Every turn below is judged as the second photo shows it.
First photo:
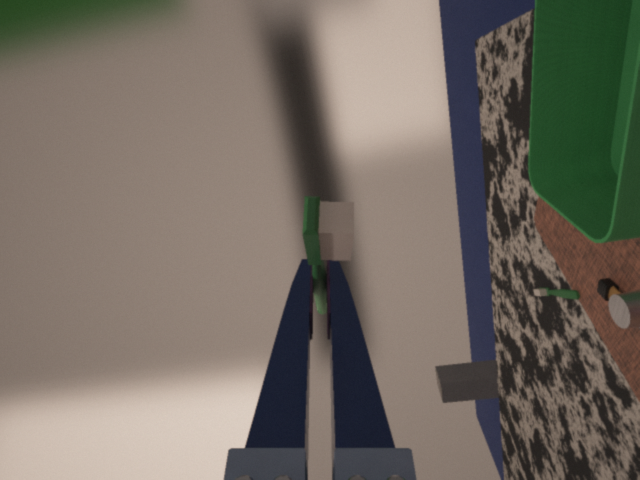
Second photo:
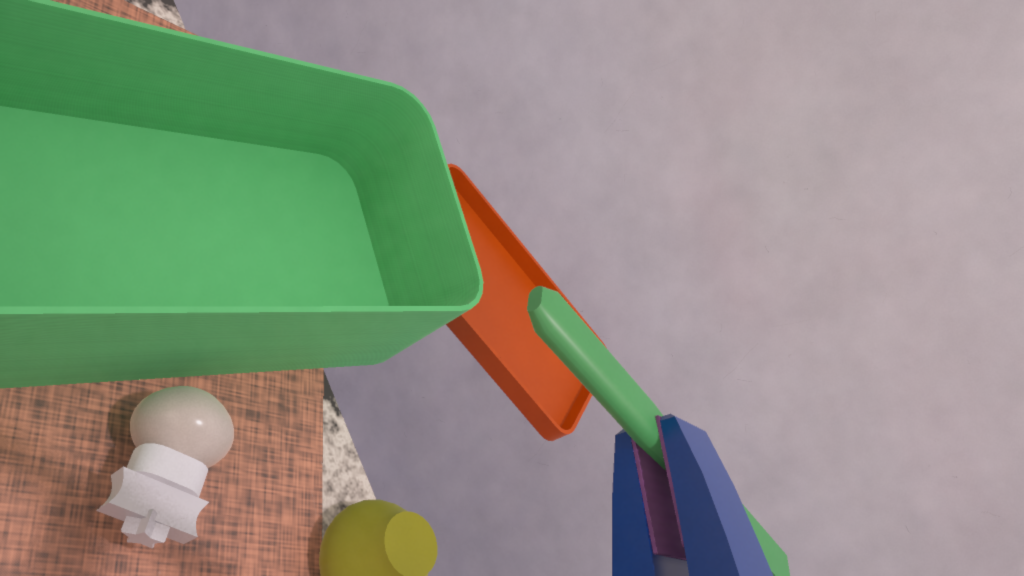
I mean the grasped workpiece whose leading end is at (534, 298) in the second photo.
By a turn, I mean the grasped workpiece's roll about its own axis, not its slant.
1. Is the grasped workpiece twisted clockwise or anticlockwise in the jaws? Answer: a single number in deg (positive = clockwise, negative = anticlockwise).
-2
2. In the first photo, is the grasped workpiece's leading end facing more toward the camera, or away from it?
away
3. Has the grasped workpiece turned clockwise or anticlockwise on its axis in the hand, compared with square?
anticlockwise
